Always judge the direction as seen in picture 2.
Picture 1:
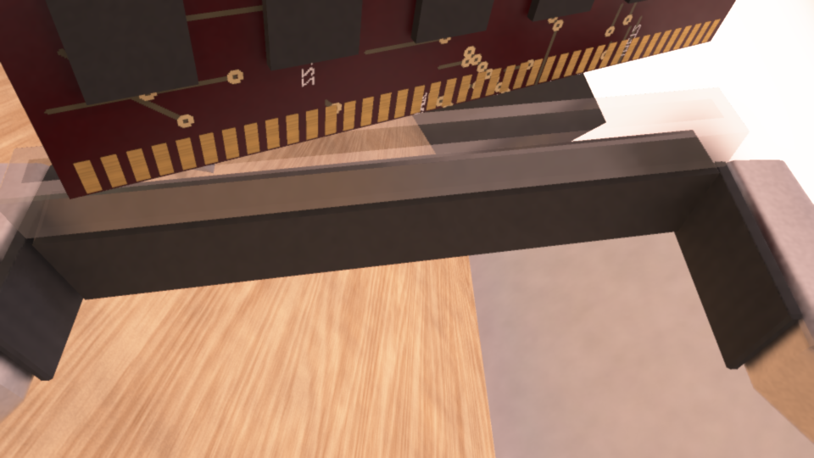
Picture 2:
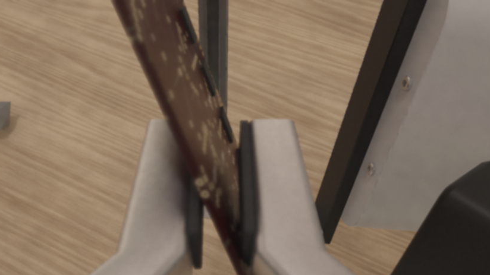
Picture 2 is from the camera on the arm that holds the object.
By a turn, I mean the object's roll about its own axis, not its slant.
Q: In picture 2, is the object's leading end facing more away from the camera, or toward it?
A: away
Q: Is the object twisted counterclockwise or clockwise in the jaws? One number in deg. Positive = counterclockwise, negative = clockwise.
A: +20
